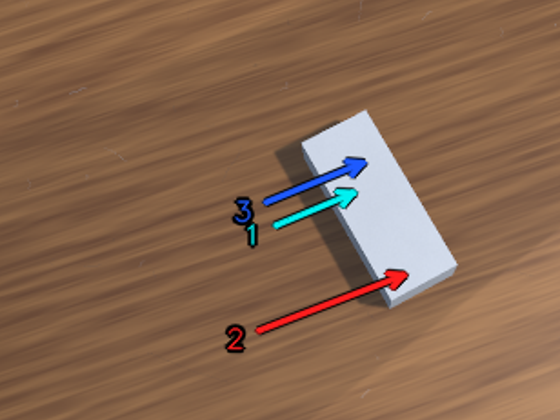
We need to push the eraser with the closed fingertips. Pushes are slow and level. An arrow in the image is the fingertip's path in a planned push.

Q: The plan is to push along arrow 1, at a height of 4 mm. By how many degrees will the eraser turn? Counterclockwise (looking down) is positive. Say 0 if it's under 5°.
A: -24
